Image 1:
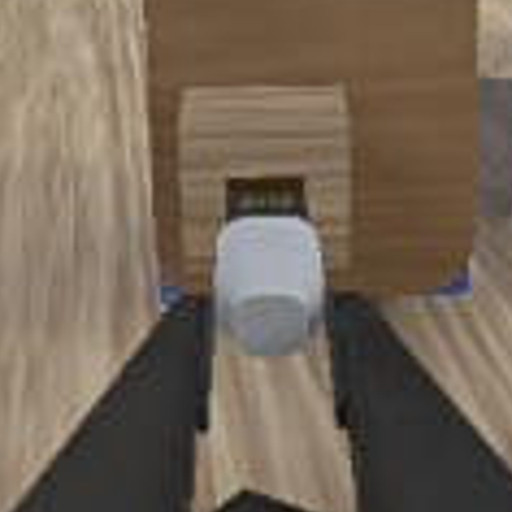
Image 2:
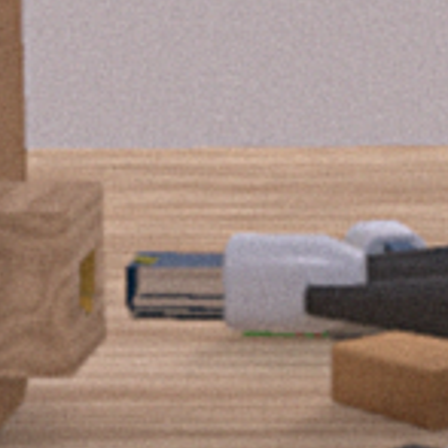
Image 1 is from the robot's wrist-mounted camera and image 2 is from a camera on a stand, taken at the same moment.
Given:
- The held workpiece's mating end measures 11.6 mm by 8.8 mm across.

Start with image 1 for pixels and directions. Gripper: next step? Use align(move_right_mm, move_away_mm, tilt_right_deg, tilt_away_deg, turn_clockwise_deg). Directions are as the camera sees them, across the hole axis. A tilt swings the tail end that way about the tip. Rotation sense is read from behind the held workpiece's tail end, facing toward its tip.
align(-0.2, -0.3, 0, 0, 0)
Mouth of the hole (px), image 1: (265, 198)
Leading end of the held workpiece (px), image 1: (267, 216)
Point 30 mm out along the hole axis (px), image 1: (267, 284)
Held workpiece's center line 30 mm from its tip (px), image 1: (269, 308)
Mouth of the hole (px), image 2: (87, 277)
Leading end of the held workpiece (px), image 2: (131, 280)
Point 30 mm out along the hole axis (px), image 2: (284, 281)
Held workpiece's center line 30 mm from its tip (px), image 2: (329, 283)
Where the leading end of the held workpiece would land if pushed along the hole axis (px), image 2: (88, 279)
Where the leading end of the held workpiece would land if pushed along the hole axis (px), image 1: (266, 199)
